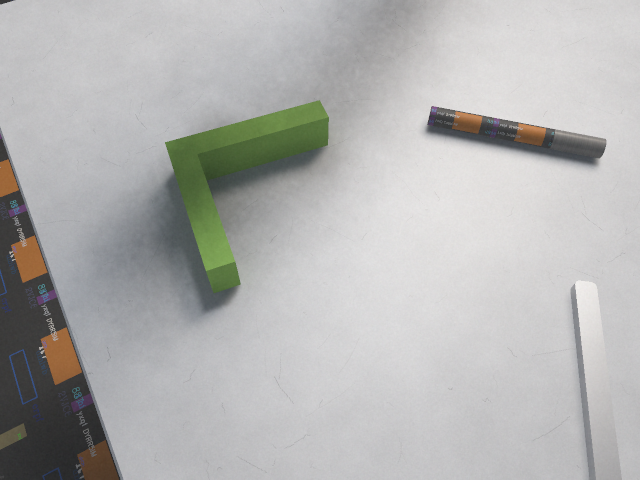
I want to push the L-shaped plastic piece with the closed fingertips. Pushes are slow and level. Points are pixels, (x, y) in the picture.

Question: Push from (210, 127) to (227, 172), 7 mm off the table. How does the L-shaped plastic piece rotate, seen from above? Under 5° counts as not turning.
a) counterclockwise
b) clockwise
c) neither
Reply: c
